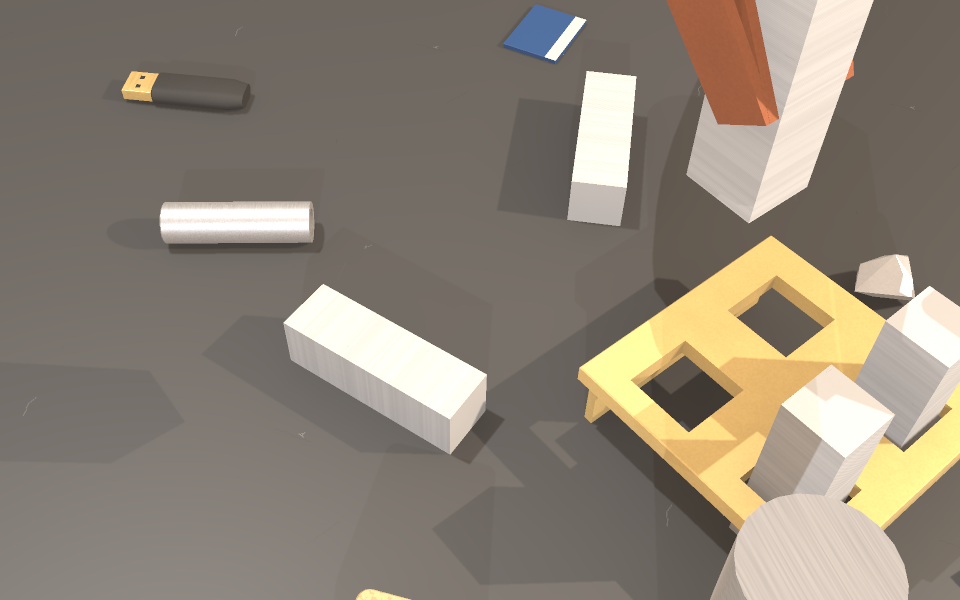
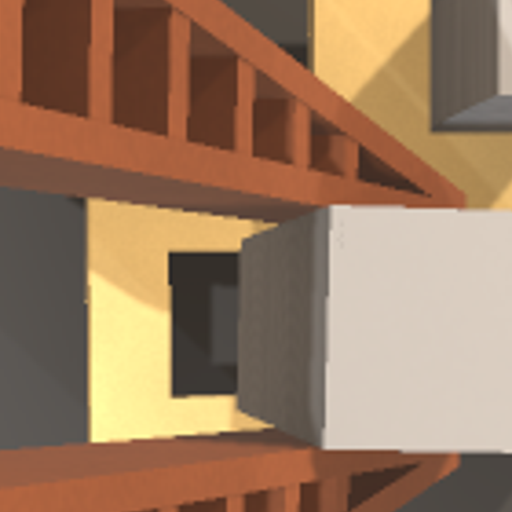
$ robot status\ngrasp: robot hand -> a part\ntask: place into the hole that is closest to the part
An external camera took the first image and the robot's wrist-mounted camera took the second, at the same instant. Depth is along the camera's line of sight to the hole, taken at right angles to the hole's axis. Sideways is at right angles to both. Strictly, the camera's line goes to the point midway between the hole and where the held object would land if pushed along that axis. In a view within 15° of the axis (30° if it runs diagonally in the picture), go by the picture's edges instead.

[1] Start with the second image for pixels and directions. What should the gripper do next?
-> It's lined up and straight, so slide it straight in.
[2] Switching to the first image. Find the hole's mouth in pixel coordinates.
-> x=686, y=384
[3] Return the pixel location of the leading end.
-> x=746, y=180
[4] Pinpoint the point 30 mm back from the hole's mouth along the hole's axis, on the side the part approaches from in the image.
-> x=706, y=317
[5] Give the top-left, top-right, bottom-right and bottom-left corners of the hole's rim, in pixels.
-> x=630, y=379, x=685, y=340, x=743, y=390, x=688, y=432
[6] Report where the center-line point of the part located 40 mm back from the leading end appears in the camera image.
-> x=790, y=29
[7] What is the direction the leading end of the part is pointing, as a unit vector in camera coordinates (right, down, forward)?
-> [-0.02, 0.64, 0.77]
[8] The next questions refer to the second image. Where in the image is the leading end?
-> x=322, y=327
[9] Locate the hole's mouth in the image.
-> x=242, y=324
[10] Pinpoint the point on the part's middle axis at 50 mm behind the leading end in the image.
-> x=416, y=329
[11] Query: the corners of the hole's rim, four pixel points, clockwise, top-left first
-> x=168, y=251, x=314, y=251, x=314, y=396, x=169, y=397
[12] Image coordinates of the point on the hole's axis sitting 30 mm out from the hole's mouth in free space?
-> x=267, y=324
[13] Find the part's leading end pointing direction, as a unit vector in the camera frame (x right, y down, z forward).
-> [-0.12, -0.04, 0.99]
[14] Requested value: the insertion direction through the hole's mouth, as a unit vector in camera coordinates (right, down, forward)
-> [-0.12, -0.04, 0.99]
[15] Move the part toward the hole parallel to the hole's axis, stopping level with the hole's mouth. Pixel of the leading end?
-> x=242, y=325
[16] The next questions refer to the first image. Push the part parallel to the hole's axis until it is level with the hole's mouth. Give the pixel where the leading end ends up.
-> x=686, y=385
